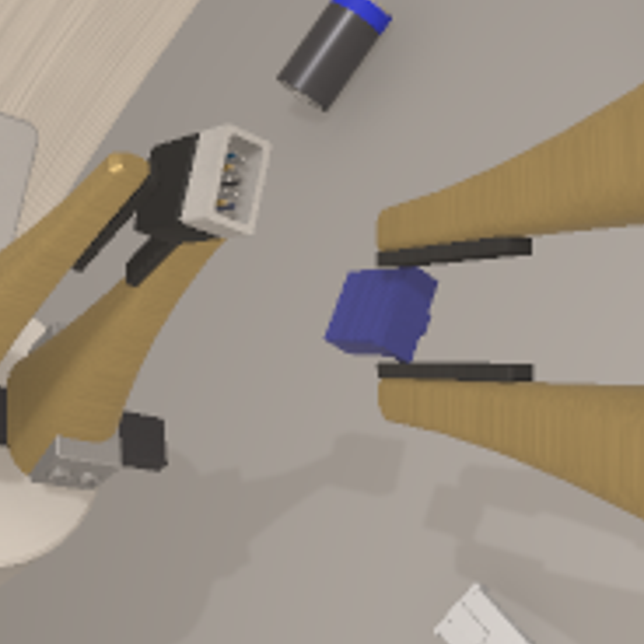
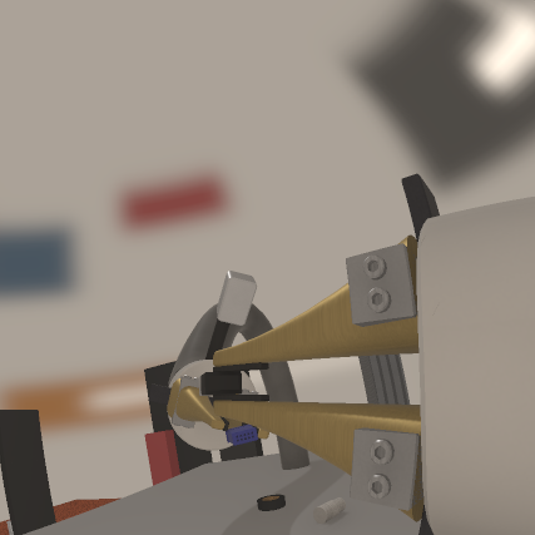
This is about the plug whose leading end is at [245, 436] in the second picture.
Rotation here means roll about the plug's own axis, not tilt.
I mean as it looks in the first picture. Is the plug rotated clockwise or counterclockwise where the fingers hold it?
clockwise
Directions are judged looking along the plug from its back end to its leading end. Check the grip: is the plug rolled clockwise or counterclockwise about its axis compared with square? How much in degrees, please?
clockwise, 25 deg
